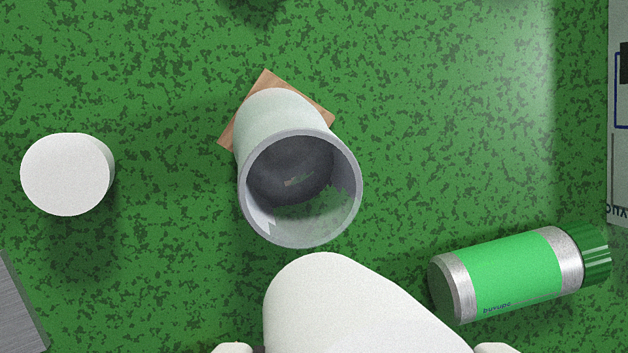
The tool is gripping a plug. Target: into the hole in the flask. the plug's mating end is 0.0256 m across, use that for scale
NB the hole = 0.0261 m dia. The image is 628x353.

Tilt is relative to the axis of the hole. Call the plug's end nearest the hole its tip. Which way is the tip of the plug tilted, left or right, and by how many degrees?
Left, 7.6 degrees
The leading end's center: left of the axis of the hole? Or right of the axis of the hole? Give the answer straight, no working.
left
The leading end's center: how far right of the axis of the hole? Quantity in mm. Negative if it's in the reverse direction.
-4
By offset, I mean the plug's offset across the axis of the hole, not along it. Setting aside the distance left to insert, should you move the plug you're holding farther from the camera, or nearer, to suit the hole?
Nearer
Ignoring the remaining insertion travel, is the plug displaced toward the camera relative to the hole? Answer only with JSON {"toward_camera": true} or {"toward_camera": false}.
{"toward_camera": false}
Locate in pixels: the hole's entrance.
(301, 190)
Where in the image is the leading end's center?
(318, 306)
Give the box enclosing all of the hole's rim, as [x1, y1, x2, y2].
[245, 135, 356, 242]
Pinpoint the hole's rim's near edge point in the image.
(283, 138)
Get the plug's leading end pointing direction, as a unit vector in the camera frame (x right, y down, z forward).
[-0.25, -0.21, 0.94]
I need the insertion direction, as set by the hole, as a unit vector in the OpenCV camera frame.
[-0.12, -0.23, 0.97]
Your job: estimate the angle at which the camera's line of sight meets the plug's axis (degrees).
30.2°
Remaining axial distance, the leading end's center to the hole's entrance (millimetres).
34 mm
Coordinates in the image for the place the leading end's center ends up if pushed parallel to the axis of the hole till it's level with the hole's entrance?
(299, 241)
